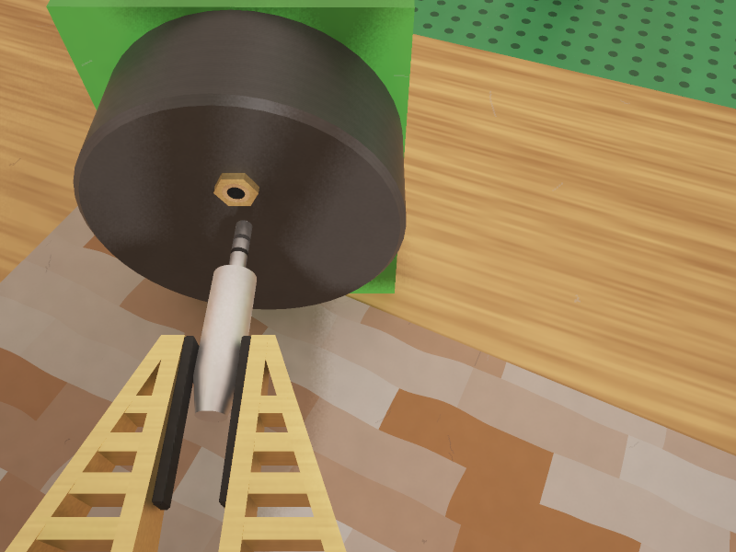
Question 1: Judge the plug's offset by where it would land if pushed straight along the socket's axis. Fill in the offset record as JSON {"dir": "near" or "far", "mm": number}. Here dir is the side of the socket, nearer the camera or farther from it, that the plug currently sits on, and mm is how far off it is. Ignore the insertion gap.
{"dir": "far", "mm": 2}
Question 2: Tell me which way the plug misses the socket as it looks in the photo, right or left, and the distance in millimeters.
Right, 3 millimeters
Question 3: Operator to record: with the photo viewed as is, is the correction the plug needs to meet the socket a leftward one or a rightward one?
Leftward
